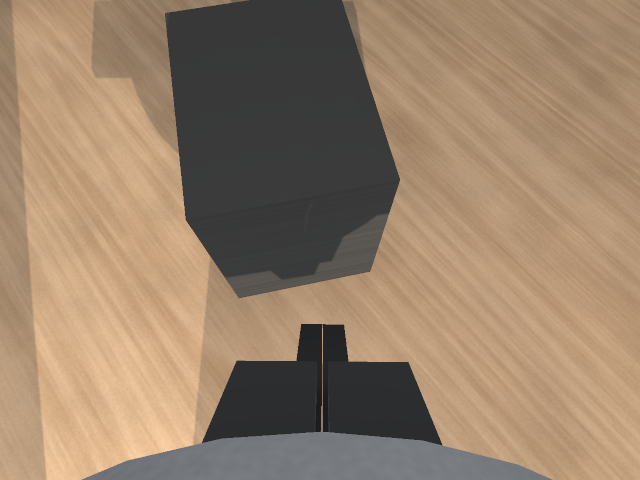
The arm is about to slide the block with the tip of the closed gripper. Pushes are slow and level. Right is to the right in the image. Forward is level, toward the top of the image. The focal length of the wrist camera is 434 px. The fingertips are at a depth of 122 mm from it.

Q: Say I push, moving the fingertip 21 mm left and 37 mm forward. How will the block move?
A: It slides, and turns clockwise by about 15° (seen from above).

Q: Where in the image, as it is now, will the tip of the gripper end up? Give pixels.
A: (256, 234)

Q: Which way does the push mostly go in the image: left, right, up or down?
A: up

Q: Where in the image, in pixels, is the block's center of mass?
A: (282, 160)

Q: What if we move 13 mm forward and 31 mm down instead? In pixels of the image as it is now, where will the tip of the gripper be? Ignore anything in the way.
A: (322, 329)

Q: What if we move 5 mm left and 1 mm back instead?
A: (303, 358)
